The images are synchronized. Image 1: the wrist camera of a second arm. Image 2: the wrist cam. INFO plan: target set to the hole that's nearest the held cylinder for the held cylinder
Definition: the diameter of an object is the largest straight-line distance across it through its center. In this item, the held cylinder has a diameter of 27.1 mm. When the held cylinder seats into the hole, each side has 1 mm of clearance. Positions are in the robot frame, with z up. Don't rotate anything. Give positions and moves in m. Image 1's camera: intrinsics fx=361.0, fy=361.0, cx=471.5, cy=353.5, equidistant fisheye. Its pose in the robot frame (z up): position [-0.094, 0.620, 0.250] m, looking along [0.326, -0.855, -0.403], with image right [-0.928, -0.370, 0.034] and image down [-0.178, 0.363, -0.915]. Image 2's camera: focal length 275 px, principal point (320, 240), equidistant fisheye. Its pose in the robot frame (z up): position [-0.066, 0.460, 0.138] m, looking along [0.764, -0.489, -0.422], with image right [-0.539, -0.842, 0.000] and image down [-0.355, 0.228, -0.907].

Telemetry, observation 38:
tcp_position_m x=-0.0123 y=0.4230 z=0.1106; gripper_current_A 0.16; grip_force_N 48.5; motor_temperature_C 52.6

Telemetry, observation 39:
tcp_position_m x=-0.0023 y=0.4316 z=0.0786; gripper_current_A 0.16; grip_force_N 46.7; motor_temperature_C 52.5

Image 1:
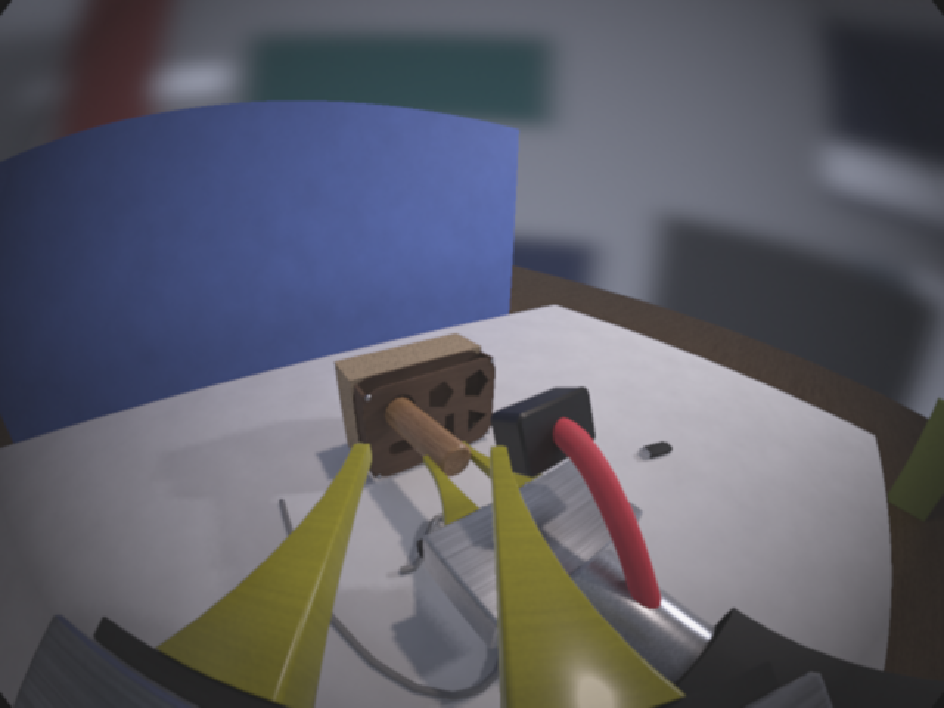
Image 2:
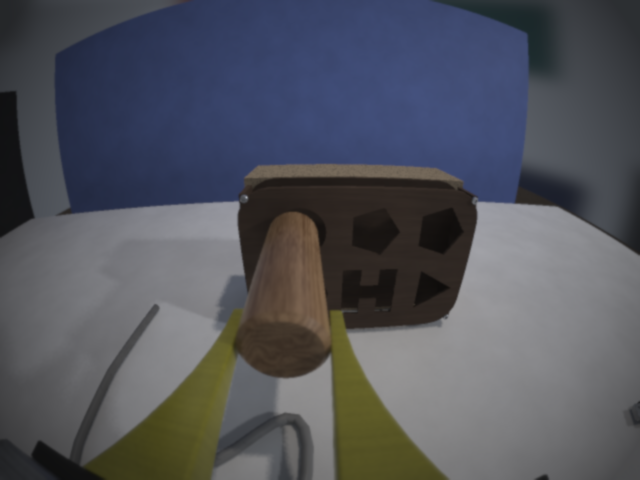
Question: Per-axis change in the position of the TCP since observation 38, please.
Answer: x=0.0100 y=0.0086 z=-0.0320

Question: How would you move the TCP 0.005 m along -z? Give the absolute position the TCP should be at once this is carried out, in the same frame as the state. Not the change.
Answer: x=-0.0023 y=0.4316 z=0.0736
